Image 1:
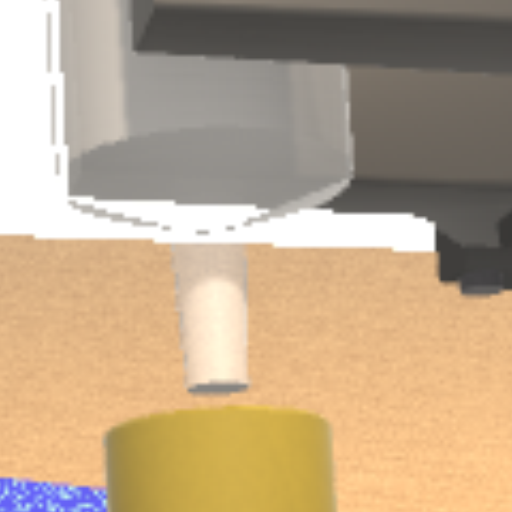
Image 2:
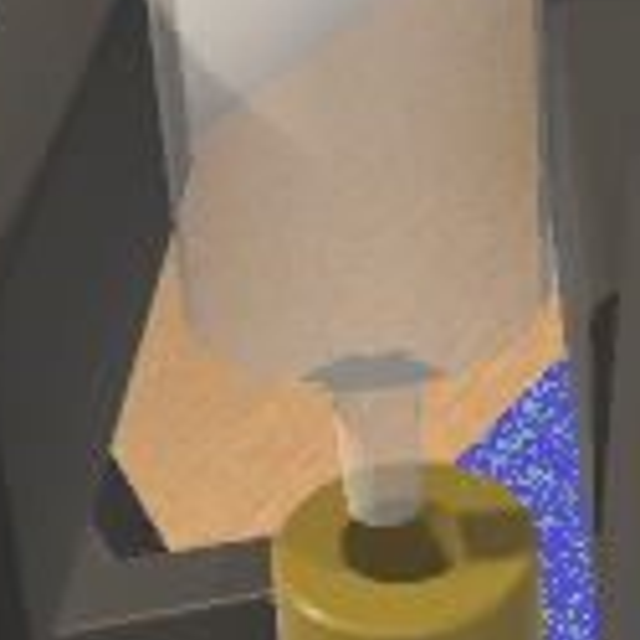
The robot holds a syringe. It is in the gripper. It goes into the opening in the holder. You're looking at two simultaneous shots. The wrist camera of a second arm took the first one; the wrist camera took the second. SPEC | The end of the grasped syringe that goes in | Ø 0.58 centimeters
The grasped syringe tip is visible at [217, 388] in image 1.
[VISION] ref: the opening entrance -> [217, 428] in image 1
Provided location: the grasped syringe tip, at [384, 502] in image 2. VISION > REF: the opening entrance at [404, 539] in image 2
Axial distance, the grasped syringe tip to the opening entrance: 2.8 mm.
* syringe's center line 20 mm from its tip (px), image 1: [201, 125]
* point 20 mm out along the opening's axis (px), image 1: [200, 167]
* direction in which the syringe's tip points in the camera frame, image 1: [0.06, 1.00, -0.04]
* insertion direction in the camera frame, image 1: [0.07, 1.00, -0.04]
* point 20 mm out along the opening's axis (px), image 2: [385, 262]
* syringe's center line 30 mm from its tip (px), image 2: [351, 67]
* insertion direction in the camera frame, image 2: [0.06, 0.94, 0.34]
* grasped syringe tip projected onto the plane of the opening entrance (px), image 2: [387, 539]
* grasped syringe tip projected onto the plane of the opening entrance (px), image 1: [220, 425]
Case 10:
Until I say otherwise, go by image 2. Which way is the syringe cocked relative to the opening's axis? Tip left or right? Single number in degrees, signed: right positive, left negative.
+0.1
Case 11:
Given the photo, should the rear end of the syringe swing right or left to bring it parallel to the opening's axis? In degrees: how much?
right, 0.1 degrees
